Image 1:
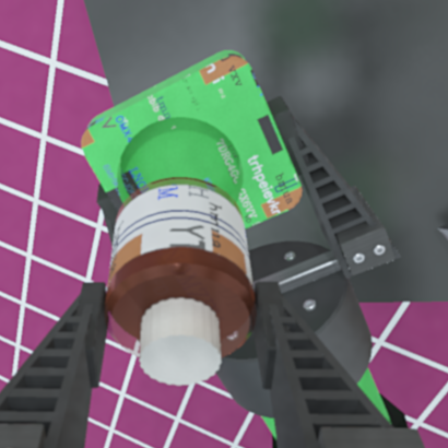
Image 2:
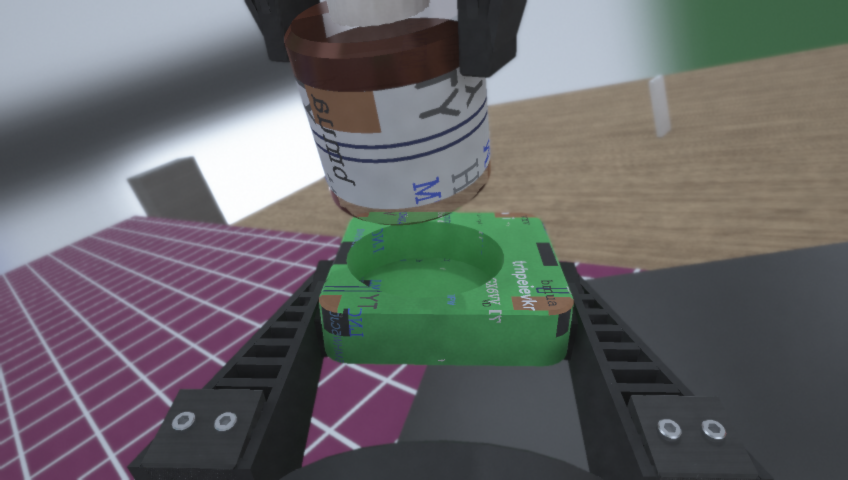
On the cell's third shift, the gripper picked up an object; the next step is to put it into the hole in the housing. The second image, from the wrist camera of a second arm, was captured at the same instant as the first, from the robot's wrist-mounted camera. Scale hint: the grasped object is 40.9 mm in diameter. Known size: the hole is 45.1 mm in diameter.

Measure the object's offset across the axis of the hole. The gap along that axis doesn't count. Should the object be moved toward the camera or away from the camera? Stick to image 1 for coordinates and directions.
toward the camera

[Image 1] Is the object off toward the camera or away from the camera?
away from the camera

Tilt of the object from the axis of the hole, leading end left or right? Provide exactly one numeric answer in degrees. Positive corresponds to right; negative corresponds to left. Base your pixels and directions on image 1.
0.0

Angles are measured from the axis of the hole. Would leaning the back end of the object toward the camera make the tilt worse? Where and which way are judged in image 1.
No

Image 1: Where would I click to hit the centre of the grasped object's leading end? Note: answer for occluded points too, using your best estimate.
(179, 226)

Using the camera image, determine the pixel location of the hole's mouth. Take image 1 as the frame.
(179, 179)

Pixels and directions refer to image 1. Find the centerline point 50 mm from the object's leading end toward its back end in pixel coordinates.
(180, 349)

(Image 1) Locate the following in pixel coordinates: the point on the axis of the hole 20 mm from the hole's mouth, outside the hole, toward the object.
(179, 200)

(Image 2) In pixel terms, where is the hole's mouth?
(425, 254)

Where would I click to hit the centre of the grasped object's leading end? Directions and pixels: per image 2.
(411, 179)

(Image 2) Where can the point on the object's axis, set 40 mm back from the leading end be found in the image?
(381, 18)

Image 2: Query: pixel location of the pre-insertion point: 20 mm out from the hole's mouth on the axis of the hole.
(424, 189)

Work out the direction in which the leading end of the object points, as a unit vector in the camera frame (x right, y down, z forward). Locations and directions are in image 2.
[0.13, 0.76, 0.64]

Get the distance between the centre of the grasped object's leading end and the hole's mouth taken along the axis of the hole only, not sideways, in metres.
0.025 m

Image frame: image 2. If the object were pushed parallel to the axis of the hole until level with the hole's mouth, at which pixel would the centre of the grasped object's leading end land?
(413, 264)

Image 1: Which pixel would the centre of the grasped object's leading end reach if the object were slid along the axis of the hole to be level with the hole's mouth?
(179, 198)

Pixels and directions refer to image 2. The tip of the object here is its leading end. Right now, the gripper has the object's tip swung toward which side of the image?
Right
